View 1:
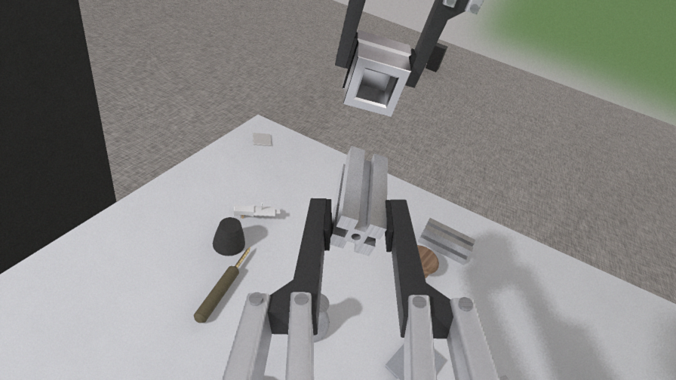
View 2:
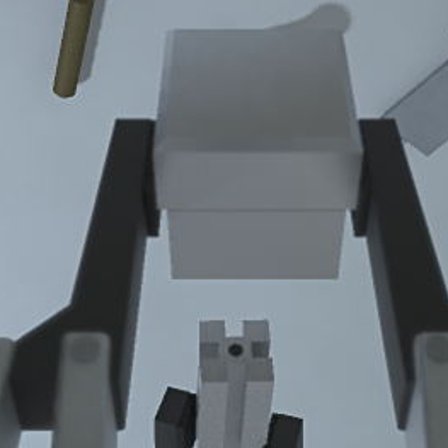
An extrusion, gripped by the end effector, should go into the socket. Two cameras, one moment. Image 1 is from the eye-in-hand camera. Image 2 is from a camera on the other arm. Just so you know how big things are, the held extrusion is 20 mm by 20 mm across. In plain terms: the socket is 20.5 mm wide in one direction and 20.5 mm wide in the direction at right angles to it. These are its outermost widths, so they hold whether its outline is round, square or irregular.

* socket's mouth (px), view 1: (375, 88)
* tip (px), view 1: (362, 166)
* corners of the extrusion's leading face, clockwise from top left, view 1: (351, 145), (387, 157), (373, 184), (339, 173)
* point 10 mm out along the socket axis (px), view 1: (375, 96)
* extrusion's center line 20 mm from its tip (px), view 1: (360, 191)
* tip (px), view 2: (235, 350)
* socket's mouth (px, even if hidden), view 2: (253, 218)
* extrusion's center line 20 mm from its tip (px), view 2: (232, 390)
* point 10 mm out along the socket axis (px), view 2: (253, 248)
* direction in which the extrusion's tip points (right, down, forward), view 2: [0.05, -0.78, -0.62]
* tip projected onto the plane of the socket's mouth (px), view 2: (235, 182)
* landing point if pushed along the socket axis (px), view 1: (364, 101)
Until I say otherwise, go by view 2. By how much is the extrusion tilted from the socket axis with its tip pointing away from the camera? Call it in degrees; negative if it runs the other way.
0.6
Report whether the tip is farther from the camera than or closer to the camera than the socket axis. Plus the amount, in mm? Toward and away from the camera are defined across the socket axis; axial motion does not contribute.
11.1 mm farther
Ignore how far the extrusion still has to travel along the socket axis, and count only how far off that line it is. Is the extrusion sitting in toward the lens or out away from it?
out
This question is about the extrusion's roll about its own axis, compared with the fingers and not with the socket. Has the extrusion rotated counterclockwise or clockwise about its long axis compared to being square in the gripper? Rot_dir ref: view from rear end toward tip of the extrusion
clockwise
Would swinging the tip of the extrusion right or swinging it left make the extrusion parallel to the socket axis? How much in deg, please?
2.8° left
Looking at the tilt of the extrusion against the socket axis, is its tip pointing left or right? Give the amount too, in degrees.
2.8° right
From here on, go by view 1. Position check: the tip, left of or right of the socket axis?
left
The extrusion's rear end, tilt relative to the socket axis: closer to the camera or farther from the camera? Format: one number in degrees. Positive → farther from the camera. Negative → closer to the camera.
-1.4
